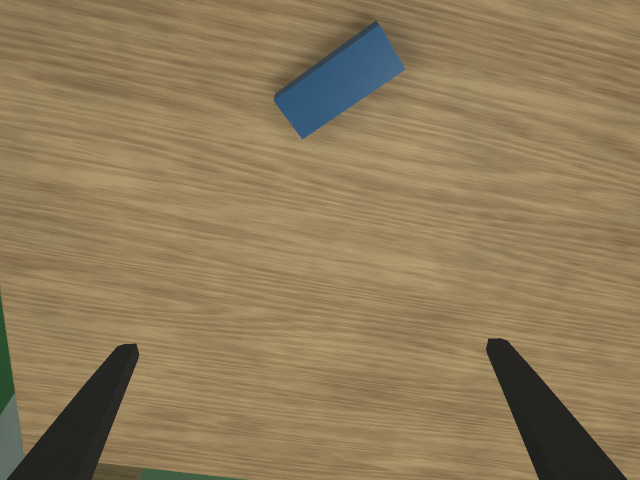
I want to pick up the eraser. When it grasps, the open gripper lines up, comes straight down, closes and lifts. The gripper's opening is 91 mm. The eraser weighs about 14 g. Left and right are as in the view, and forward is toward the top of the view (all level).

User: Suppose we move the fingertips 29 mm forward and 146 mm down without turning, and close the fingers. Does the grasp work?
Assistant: Yes.
